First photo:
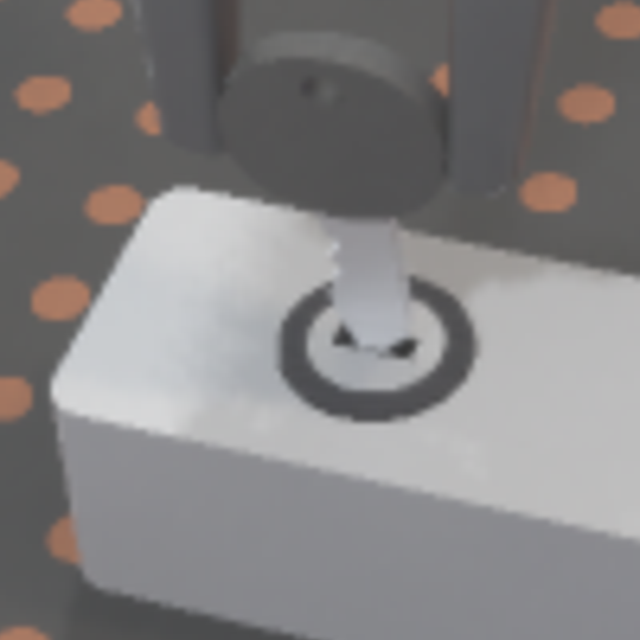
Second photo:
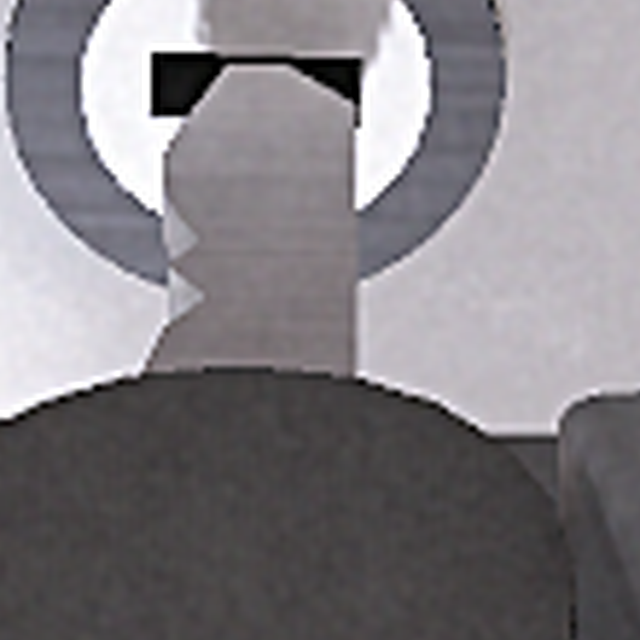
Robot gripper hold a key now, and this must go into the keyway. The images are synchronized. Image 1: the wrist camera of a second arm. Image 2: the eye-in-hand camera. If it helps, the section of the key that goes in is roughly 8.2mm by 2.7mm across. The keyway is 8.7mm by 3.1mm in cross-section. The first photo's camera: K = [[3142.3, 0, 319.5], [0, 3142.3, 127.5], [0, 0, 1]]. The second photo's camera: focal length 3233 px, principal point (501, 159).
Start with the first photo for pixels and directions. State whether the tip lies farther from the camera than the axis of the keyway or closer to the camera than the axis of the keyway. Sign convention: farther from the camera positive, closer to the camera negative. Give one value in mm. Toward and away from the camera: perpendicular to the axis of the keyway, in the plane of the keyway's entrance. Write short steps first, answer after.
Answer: The first photo: tip at (376, 339), keyway at (375, 341)
The second photo: tip at (257, 92), keyway at (256, 88)
Let g be the gap along the axis, d the offset away from the first photo's camera, and s the offset to the right in the first photo
s ≈ 0.0 mm
In the first photo it looks 0.2 mm out along the axis: 0.7 g + 0.72 d = 0.2
In the second photo it looks 0.2 mm out along the axis: 0.46 g - 0.85 d - 0.26 s = 0.2
Solving: g = 0.3 mm, d = -0.1 mm
=> -0.1
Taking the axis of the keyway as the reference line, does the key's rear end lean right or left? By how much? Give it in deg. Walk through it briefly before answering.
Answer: Tip at (376, 339)
30 mm back along its center line: (339, 141)
If it were straight, that would be at (361, 123)
The difference has a component of 22.8 px left
At about 10.35 px/mm, that's 22.8 / 10.35 = 2.2 mm
Its rear end leans asin(2.2 / 30) = 4° that way, so its tip points right
=> 4° left
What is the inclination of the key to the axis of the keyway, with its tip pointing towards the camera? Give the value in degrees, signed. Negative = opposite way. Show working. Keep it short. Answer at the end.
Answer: Tip at (376, 339)
30 mm back along its center line: (339, 141)
If it were straight, that would be at (361, 123)
The difference has a component of 15.2 px closer to the camera
At about 6.93 px/mm, that's 15.2 / 6.93 = 2.2 mm
Its rear end leans asin(2.2 / 30) = 4° that way, so its tip points farther from the camera
=> -4
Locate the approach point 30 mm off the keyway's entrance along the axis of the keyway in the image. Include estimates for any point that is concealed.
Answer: (360, 126)
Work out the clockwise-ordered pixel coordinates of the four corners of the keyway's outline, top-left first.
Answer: (341, 323), (420, 339), (411, 360), (331, 343)
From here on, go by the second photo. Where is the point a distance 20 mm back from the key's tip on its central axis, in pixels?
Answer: (241, 394)
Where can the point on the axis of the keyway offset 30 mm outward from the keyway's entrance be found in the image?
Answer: (272, 508)
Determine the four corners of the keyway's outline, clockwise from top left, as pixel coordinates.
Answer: (151, 50), (364, 58), (359, 126), (149, 118)
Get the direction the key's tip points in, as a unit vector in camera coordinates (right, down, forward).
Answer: [-0.03, -0.56, 0.83]
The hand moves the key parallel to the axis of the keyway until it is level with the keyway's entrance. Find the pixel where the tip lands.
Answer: (257, 88)
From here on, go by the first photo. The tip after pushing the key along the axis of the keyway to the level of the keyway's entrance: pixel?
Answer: (376, 341)
